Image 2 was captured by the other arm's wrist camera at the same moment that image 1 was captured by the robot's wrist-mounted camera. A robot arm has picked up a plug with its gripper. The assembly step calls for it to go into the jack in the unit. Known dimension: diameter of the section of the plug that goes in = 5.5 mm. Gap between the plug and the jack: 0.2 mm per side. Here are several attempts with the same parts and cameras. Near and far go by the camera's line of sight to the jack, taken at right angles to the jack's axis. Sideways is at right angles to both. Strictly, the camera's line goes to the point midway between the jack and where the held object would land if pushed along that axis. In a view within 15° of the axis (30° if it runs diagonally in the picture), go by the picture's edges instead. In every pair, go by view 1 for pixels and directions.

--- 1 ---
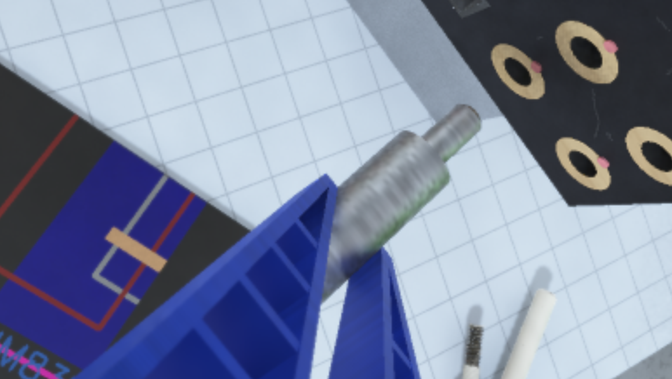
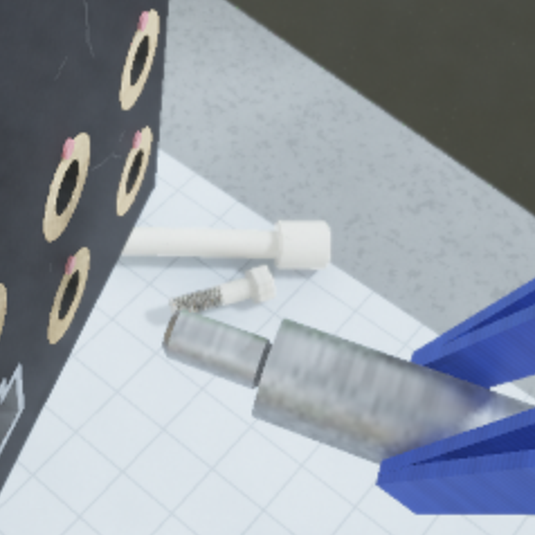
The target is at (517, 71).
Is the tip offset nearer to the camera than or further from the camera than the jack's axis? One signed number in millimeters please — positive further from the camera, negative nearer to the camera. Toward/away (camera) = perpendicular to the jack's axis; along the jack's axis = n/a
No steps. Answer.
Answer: -0.1

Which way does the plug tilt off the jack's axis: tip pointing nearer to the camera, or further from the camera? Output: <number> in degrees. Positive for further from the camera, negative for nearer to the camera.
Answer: 0

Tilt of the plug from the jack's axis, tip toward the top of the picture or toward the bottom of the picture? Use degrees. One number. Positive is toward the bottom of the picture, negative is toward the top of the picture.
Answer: 0
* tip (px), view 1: (471, 114)
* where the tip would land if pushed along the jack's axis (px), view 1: (518, 72)
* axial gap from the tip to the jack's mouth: 11.5 mm

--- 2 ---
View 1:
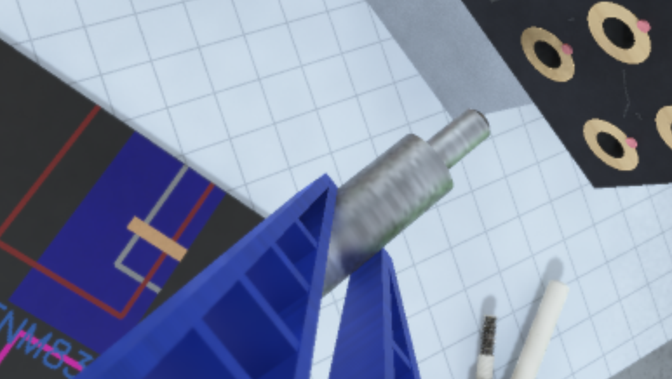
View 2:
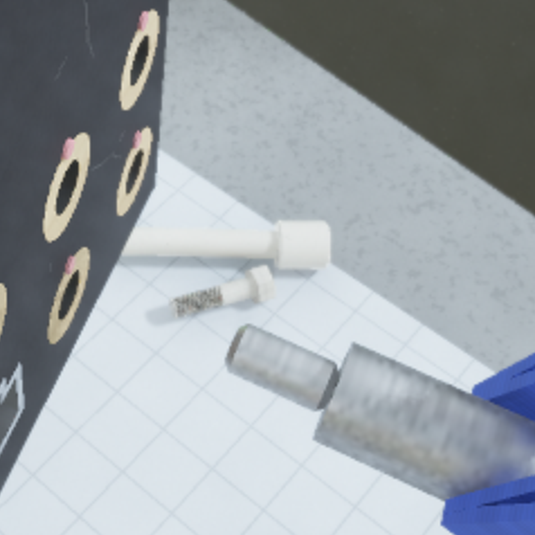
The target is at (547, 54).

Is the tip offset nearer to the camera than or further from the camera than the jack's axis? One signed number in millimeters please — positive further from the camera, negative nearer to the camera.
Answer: -1.8

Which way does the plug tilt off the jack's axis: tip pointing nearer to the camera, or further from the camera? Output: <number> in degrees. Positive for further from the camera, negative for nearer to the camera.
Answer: -4

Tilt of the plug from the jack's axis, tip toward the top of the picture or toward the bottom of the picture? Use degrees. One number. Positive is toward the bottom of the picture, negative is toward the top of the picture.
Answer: 4
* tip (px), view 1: (481, 120)
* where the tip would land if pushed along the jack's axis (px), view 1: (553, 52)
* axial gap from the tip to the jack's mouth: 18.4 mm

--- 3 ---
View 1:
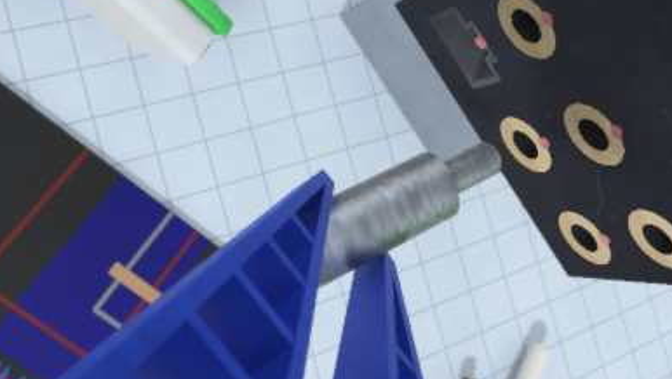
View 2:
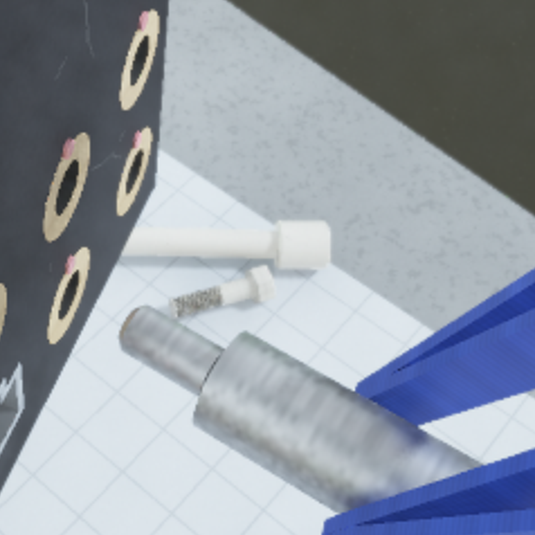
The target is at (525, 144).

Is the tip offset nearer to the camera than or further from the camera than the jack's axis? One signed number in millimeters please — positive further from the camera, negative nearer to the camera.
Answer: -4.4

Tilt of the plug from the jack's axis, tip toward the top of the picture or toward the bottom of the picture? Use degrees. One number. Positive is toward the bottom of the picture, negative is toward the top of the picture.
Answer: 11
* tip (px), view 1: (493, 156)
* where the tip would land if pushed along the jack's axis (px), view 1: (527, 127)
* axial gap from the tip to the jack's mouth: 8.1 mm

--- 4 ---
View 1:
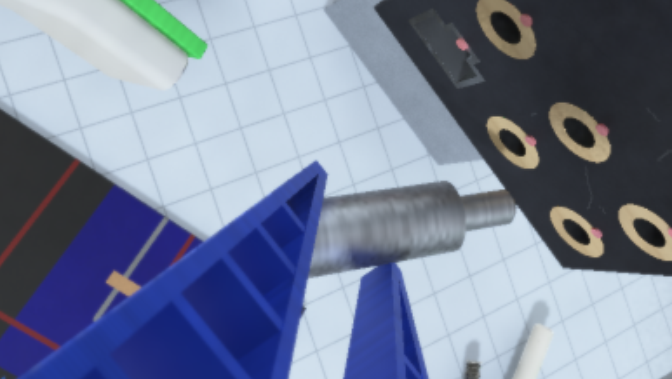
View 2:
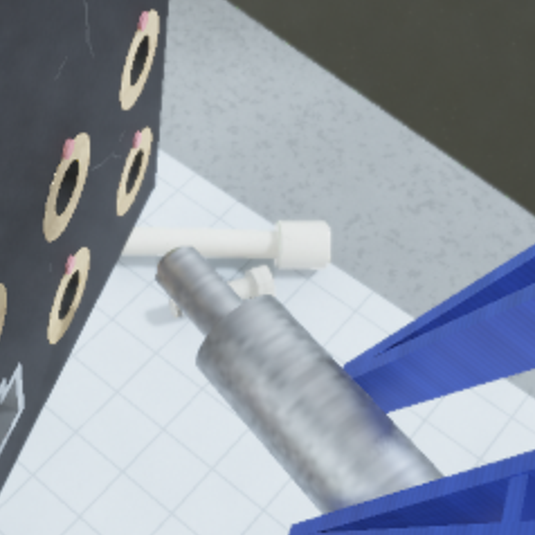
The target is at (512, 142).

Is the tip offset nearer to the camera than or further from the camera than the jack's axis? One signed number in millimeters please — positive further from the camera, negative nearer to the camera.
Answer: -2.3

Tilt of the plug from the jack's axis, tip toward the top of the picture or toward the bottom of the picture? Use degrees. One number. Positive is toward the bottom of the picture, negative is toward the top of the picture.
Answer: 30
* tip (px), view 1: (509, 206)
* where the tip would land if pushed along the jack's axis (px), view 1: (546, 168)
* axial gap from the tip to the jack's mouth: 9.4 mm

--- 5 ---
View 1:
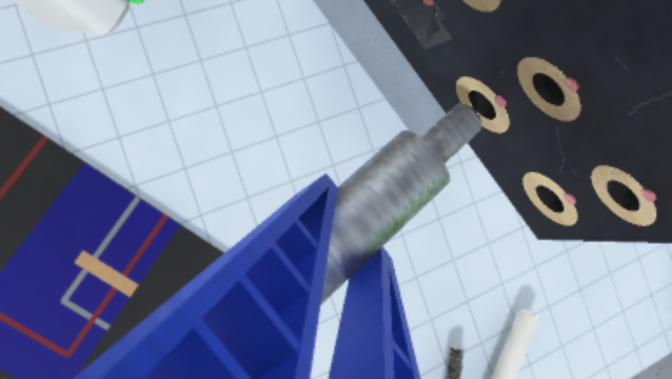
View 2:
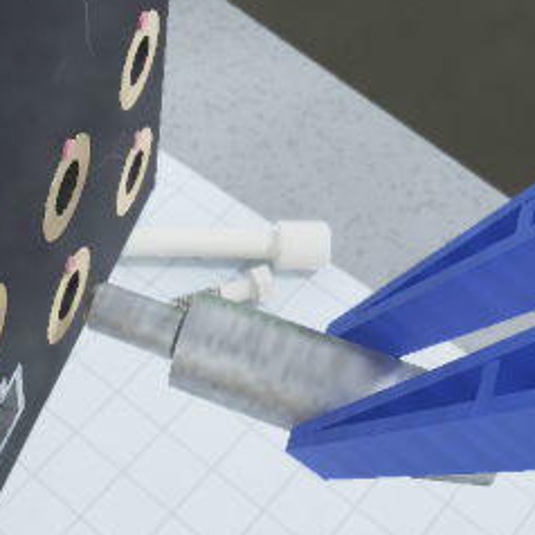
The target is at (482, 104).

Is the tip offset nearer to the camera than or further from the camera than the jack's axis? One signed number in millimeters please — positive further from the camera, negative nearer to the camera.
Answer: 0.0

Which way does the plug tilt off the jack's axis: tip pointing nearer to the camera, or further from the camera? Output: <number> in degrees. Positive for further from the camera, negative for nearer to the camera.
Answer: 0

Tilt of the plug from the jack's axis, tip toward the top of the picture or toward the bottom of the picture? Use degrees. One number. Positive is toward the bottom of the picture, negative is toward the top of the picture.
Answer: 0
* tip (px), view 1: (471, 114)
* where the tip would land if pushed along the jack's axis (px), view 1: (482, 104)
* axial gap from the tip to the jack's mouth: 2.5 mm
